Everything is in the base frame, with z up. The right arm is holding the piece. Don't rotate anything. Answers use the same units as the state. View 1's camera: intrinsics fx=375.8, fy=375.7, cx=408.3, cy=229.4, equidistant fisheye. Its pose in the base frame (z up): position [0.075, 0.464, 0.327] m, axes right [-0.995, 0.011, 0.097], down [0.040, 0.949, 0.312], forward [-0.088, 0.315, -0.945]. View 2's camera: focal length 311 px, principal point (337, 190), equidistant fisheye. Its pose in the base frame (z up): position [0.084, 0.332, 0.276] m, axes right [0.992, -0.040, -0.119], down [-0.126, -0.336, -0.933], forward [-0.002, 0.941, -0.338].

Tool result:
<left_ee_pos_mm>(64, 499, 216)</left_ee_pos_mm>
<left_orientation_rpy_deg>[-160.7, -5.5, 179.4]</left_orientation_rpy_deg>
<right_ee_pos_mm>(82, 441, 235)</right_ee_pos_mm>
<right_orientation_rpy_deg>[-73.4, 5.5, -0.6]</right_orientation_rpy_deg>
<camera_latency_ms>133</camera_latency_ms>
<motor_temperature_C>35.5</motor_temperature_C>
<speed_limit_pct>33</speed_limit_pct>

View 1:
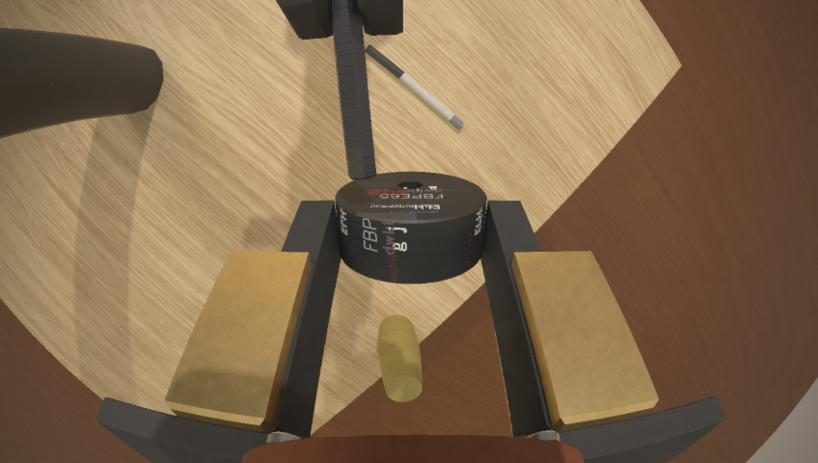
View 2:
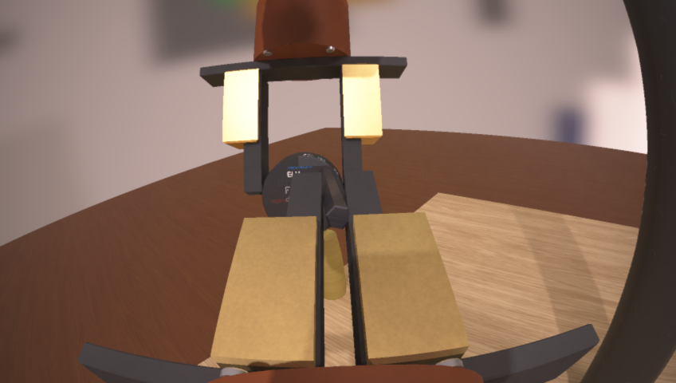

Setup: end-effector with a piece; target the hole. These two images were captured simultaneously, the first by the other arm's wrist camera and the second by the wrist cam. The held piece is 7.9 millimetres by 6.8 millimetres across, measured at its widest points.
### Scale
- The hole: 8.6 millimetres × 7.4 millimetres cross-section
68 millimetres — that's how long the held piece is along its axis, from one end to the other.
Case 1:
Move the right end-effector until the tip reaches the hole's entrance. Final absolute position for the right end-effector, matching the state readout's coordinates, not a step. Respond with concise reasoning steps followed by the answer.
Now at (82, 441, 235)
Move by (-14, 7, -19)
x: 82 - 14 = 68
y: 441 + 7 = 448
z: 235 - 19 = 216
Answer: (68, 448, 216)
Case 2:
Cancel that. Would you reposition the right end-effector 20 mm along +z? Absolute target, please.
(82, 441, 255)
